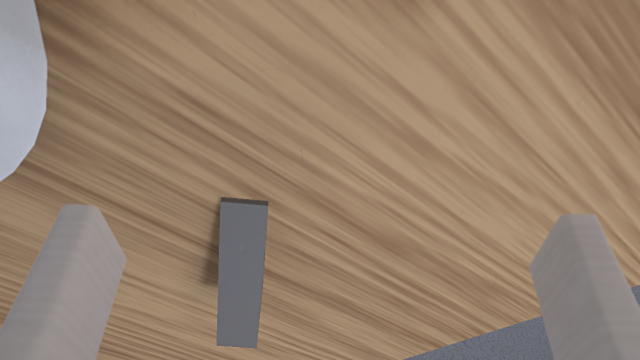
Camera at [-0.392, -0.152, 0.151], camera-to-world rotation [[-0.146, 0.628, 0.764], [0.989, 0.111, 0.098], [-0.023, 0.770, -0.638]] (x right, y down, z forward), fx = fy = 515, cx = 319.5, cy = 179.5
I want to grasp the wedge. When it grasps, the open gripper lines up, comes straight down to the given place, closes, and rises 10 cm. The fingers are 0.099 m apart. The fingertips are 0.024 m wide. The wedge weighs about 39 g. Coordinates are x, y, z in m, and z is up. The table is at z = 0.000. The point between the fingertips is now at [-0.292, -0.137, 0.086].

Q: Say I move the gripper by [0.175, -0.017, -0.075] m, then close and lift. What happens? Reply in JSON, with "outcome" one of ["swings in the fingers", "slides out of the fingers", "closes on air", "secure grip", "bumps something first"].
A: {"outcome": "secure grip"}
